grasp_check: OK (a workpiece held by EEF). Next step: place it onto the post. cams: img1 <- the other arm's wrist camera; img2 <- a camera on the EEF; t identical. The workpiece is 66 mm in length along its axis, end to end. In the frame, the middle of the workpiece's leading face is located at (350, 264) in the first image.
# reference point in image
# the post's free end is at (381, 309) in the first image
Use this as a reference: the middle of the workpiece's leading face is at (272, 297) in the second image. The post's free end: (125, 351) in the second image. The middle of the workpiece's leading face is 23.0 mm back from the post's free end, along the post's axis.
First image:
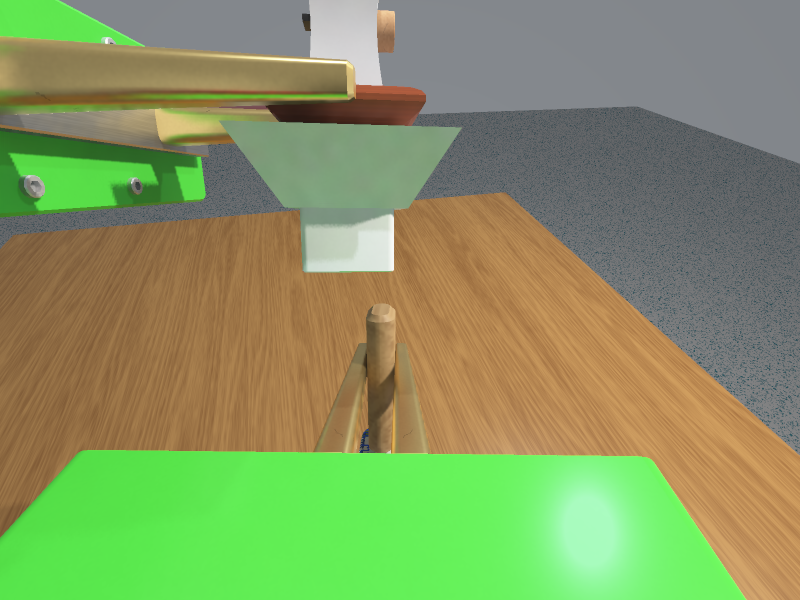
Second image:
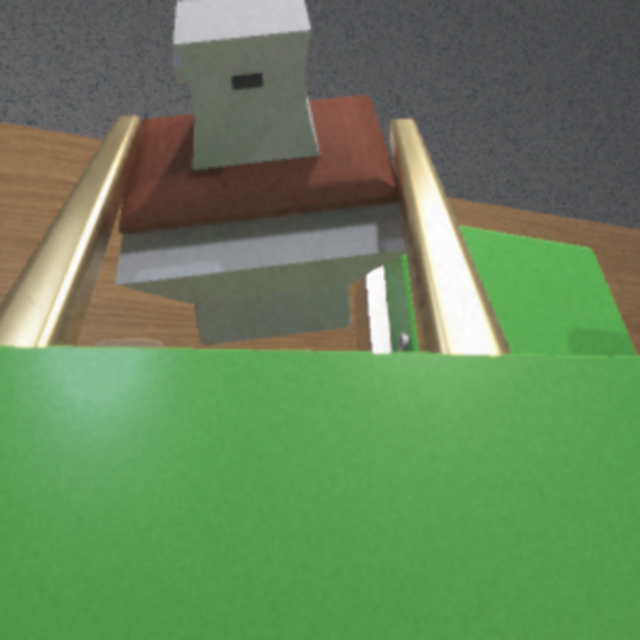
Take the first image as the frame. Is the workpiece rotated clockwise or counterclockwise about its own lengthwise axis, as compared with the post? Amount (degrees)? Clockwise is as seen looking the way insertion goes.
counterclockwise, 7 deg
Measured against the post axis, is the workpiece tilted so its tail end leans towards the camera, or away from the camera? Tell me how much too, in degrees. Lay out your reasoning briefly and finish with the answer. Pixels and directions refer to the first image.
Leading end at (350, 264)
50 mm back along its center line: (345, 58)
If it were straight, that would be at (343, 54)
The difference has a component of 3.8 px away from the camera
At about 1.39 px/mm, that's 3.8 / 1.39 = 2.7 mm
Its tail end leans asin(2.7 / 50) = 3° that way, so its leading end points towards the camera
Final answer: away, 3 deg
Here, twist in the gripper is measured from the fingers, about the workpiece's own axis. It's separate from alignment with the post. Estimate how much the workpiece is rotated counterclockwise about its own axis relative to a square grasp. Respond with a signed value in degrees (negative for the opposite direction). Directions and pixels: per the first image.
7
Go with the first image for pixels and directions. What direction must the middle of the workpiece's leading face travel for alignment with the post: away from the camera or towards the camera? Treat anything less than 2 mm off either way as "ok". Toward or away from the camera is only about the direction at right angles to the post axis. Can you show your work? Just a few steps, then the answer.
The first image: leading end at (350, 264), post at (381, 309)
The second image: leading end at (272, 297), post at (125, 351)
Let g be the gap along the axis, d the offset away from the first image's camera, and s the offset to the right in the first image
s ≈ -9.4 mm
In the first image it looks 12.2 mm out along the axis: 0.96 g + 0.29 d + 0.01 s = 12.2
In the second image it looks 31.0 mm across the axis (right is positive): -0.97 d + 0.22 s = 31.0
Solving: g = 23.1 mm, d = -34.1 mm
Final answer: away
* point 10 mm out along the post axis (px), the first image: (380, 282)
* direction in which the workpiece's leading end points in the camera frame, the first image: [-0.01, 0.98, 0.21]
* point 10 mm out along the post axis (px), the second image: (120, 319)
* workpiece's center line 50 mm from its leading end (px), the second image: (249, 92)
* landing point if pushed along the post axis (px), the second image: (275, 374)
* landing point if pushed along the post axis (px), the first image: (352, 344)
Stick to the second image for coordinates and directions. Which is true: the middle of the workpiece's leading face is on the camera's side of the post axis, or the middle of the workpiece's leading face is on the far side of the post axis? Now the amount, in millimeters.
camera's side, 13.0 mm
